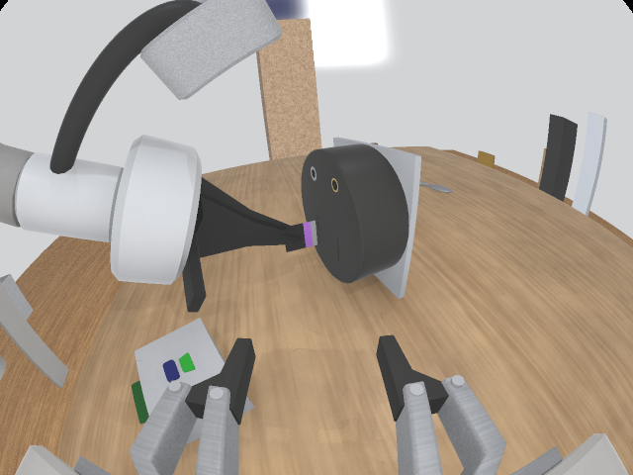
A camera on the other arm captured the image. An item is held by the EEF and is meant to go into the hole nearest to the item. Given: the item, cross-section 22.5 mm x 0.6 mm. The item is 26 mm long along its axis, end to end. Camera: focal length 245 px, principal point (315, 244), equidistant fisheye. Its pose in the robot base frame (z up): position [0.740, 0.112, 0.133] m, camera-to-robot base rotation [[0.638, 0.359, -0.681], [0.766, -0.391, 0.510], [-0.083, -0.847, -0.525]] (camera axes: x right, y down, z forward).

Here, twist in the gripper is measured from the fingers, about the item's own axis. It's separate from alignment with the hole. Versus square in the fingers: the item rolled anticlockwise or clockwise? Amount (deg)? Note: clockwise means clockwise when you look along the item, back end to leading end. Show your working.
Across its leading end, its midline runs from (315, 220) to (317, 244)
Square in the fingers, that would run from (317, 223) to (315, 241)
So it's rolled about 22° anticlockwise
Answer: 22° anticlockwise

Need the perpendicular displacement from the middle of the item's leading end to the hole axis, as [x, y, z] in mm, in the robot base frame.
[-1.5, 0.4, 1.9]

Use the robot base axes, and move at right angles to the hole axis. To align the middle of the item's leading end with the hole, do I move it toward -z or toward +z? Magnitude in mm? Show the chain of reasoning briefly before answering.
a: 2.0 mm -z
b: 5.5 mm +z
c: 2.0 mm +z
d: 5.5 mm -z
Move toward the bottom of the picture ≈ -2.5 mm, along [0.48, -0.14, -0.86]
Move away from the viewer ≈ 0.4 mm, along [-0.83, 0.25, -0.50]
z: -2.5 × -0.86 + 0.4 × -0.5 = 2.0 mm
Answer: c

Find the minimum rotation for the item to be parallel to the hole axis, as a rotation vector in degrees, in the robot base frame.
[0, 0, 5]

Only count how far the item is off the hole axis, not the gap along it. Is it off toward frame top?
No

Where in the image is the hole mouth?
(318, 229)

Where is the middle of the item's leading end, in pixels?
(316, 232)

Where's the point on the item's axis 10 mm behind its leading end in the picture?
(304, 235)

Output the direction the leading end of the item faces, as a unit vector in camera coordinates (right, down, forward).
[0.95, -0.23, 0.22]

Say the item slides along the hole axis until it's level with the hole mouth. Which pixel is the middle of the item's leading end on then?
(319, 232)
